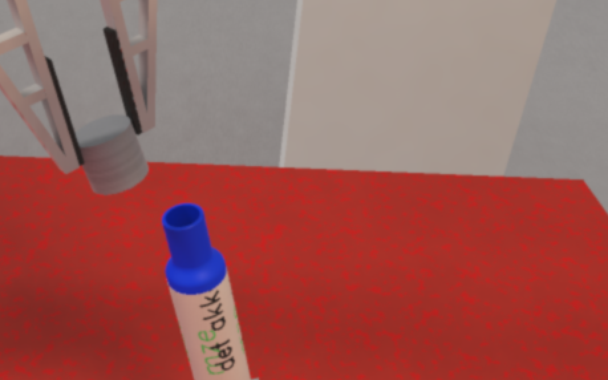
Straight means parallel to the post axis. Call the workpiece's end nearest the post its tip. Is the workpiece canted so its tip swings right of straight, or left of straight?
Right

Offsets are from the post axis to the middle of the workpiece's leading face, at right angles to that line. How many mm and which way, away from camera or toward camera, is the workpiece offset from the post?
7.1 mm toward the camera.

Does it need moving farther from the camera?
Yes.

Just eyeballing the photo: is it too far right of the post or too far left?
It's too far left.

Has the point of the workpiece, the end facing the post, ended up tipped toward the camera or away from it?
Toward the camera

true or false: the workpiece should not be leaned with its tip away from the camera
false
